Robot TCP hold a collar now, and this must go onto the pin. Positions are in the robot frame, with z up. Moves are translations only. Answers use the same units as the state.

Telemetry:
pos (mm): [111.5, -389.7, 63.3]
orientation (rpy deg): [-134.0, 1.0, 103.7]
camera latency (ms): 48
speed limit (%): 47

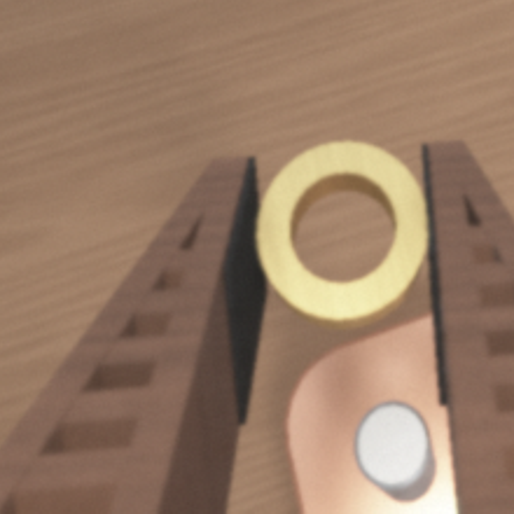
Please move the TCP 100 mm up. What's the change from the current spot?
[0.0, 0.0, 100.0]
